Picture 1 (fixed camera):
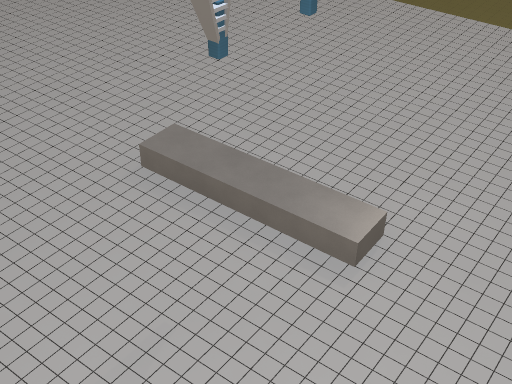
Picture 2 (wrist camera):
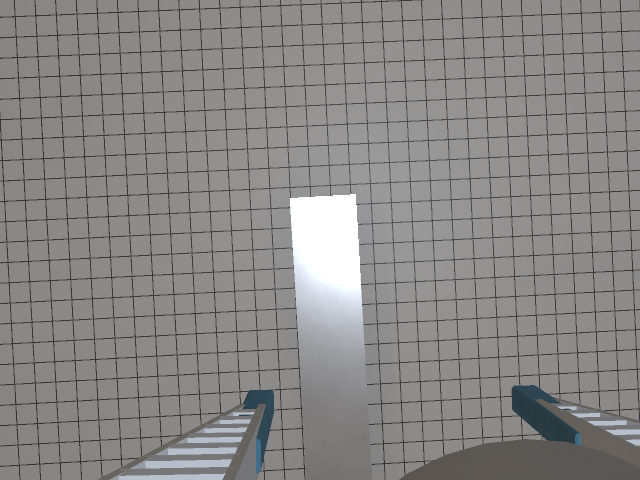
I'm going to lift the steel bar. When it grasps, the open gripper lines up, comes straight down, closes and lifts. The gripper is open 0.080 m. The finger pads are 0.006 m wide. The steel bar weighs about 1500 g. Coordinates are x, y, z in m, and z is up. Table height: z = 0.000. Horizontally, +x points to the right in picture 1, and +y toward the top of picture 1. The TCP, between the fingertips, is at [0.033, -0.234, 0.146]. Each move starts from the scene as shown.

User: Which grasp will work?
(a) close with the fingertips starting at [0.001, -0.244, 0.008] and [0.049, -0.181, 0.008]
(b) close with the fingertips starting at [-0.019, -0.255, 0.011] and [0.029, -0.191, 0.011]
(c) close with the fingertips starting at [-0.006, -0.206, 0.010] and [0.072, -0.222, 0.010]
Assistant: (a)
